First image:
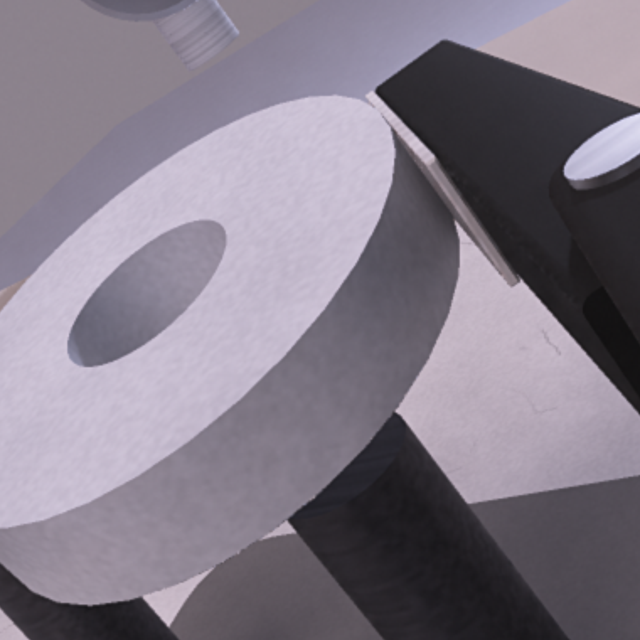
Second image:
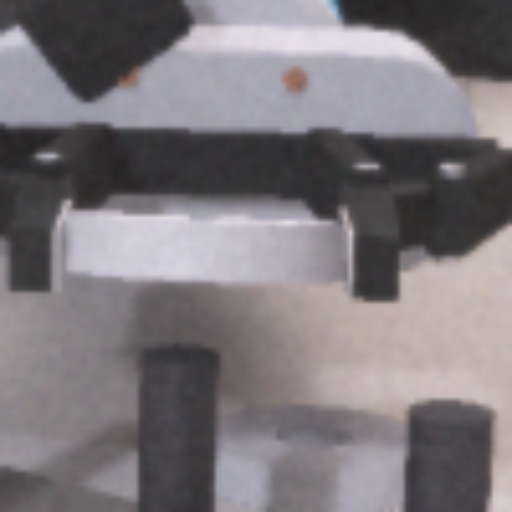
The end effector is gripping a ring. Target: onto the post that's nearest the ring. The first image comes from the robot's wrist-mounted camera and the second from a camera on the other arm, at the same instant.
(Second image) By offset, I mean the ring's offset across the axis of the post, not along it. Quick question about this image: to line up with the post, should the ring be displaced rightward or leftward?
It should be displaced leftward.
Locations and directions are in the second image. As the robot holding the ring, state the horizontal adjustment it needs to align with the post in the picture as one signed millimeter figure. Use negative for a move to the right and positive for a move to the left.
+3.4 mm
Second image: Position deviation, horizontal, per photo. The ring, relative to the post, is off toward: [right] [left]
Right
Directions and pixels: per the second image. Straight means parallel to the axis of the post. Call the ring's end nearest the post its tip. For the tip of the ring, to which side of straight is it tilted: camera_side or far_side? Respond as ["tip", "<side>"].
["tip", "camera_side"]
